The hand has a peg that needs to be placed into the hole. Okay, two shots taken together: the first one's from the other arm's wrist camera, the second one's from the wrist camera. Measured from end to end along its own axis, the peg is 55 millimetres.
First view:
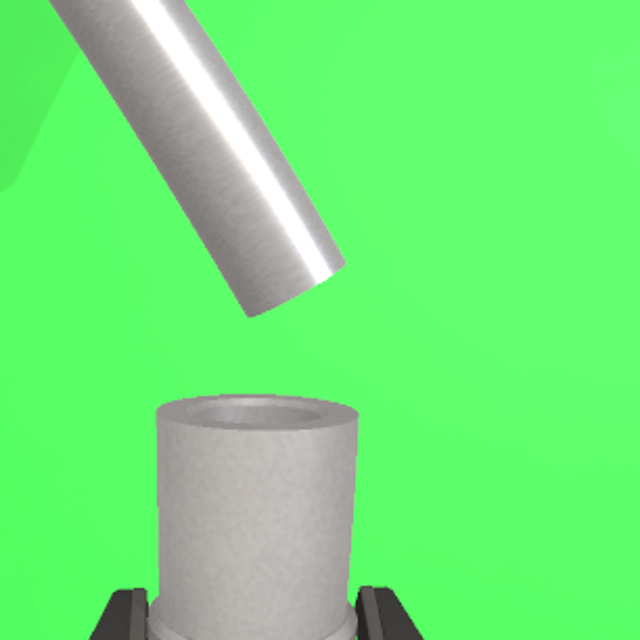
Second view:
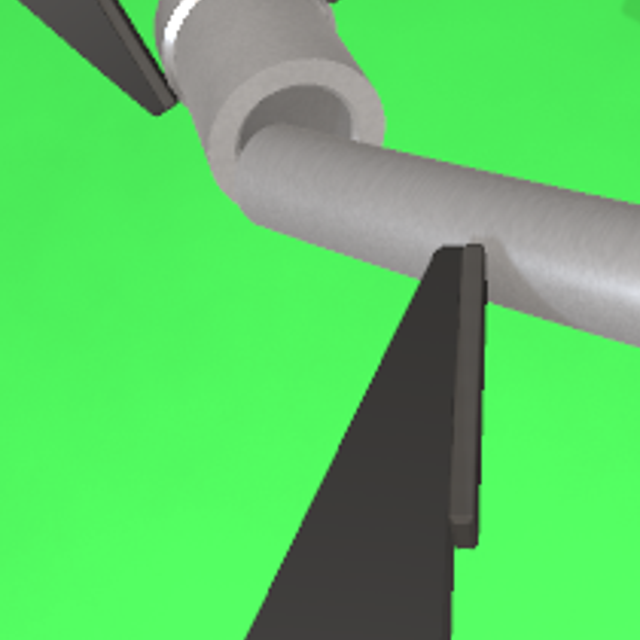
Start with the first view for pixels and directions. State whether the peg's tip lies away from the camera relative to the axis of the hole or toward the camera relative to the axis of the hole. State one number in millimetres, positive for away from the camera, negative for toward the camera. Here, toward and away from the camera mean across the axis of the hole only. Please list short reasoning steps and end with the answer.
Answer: The first view: tip at (296, 289), hole at (257, 409)
The second view: tip at (275, 175), hole at (298, 141)
Let g be the gap along the axis, d the offset away from the first view's camera, and s the offset to the right in the first view
s ≈ 3.9 mm
In the first view it looks 12.1 mm out along the axis: 0.98 g + 0.18 d = 12.1
In the second view it looks 2.2 mm out along the axis: 0.59 g + 0.81 d = 2.2
Solving: g = 13.7 mm, d = -7.2 mm
=> -7.2
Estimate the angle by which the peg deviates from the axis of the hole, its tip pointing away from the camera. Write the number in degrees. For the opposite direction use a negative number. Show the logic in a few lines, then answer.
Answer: If it were straight, the peg would be seen about 89° from end-on
It's seen about 84° from end-on
Its back end leans 89 - 84 = 5° toward the camera, so its tip points away from the camera
=> 5
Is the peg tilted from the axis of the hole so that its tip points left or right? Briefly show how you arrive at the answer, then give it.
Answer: Tip at (296, 289)
30 mm back along its center line: (142, 39)
If it were straight, that would be at (294, 5)
The difference has a component of 151.9 px left
At about 9.99 px/mm, that's 151.9 / 9.99 = 15.2 mm
Its back end leans asin(15.2 / 30) = 30° that way, so its tip points right
=> Right
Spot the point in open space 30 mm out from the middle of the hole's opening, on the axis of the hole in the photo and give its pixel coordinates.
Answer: (259, 141)
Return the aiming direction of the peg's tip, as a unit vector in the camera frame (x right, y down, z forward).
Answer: [0.51, 0.83, 0.22]
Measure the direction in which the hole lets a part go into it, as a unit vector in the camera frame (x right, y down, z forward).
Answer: [0.00, 0.97, 0.24]
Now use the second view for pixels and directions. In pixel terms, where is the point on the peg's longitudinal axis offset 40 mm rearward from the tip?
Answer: (585, 261)
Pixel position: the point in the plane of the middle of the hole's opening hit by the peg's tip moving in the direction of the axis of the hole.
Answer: (246, 112)
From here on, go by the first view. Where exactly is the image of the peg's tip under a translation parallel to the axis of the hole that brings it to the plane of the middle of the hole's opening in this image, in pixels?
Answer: (293, 423)
